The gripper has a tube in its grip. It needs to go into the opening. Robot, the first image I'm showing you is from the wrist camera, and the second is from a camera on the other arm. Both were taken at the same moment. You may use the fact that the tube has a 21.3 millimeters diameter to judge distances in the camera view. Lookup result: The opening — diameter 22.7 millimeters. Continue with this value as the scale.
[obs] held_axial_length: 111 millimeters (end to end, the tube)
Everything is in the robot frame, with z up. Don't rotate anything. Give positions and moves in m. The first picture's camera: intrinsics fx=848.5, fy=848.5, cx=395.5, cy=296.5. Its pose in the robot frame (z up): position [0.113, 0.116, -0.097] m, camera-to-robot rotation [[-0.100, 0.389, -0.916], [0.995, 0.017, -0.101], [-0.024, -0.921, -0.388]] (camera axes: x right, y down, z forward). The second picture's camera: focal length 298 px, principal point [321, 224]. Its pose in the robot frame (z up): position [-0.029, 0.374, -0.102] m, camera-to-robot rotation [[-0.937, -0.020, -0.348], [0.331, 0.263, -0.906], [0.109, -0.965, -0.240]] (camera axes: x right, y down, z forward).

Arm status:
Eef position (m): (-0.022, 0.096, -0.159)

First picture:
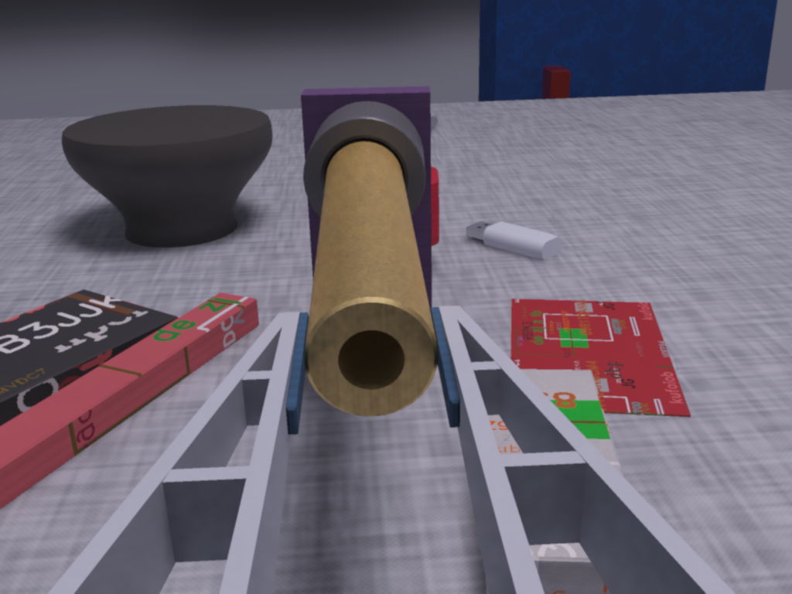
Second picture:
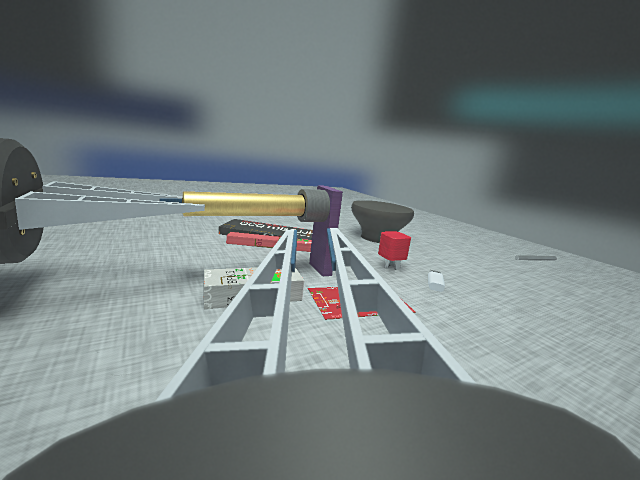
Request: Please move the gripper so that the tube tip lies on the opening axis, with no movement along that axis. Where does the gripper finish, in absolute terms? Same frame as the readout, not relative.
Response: (-0.022, 0.096, -0.159)
